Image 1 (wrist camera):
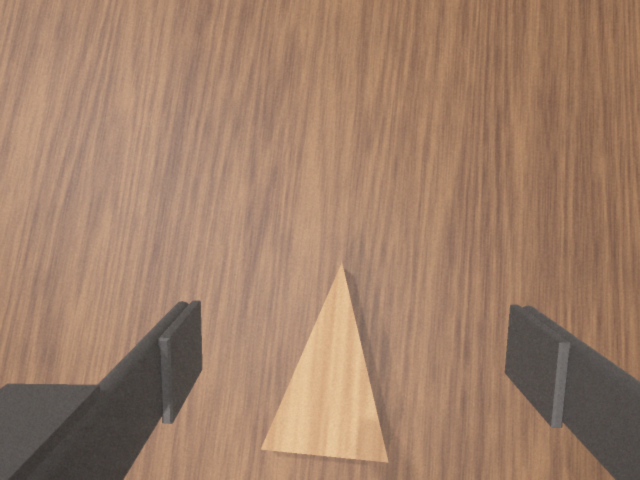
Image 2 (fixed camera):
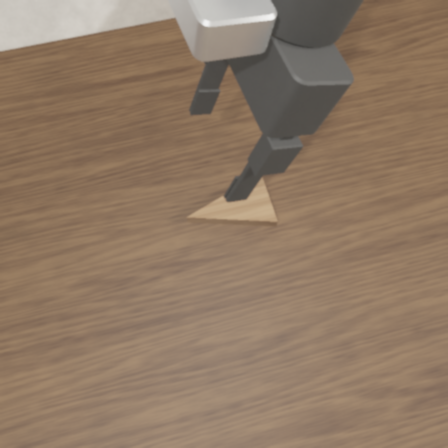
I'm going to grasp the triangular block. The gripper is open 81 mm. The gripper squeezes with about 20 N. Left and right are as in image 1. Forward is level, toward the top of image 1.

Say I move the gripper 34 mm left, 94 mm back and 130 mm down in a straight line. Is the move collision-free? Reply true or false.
false
